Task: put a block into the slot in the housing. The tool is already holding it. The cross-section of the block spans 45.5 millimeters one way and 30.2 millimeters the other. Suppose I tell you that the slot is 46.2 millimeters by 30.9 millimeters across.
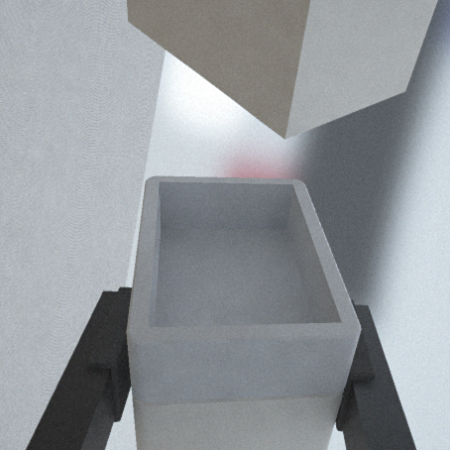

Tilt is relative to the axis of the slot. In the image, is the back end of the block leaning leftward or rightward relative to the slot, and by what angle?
Rightward, 2°
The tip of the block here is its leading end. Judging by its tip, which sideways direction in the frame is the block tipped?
Left
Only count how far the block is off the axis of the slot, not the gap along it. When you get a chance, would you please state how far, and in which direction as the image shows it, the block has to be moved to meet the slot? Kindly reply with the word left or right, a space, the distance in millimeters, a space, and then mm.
left 2.2 mm
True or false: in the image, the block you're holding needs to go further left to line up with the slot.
True
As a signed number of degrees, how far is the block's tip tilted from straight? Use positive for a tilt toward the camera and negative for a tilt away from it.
-10°
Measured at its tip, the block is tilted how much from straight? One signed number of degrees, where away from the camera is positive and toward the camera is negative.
+10°
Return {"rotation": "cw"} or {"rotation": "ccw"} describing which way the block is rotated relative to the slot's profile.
{"rotation": "ccw"}
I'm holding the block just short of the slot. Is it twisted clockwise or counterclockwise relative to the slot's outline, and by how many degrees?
Counterclockwise, 35 degrees.
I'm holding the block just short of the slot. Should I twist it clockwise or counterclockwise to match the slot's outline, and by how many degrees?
Clockwise, 35 degrees.
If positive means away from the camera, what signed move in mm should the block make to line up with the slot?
-17.5 mm
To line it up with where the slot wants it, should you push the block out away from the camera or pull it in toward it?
Pull in
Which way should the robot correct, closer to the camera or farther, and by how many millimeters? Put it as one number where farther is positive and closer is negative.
-17.5 mm
